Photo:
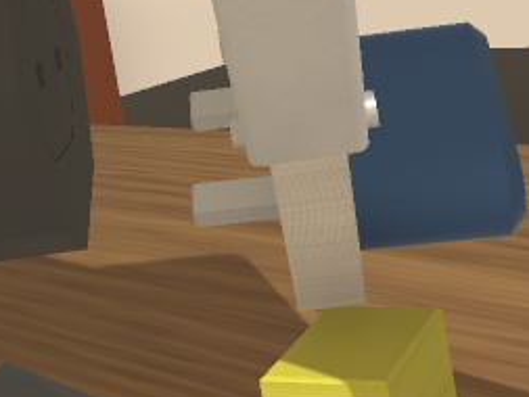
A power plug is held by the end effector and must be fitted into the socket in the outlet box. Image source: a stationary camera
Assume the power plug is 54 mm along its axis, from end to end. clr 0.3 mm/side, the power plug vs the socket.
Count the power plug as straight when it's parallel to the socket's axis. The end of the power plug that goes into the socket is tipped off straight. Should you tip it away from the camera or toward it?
toward
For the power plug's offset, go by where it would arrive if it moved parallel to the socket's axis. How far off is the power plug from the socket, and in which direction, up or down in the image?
20.9 mm down
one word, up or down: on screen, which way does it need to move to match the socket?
up
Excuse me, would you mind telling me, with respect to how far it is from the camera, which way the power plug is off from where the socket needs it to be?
Too near the camera
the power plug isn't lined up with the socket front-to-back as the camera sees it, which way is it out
forward, toward the camera
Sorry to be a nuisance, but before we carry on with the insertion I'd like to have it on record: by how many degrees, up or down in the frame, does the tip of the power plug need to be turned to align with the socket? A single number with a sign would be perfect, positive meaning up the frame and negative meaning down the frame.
-2°
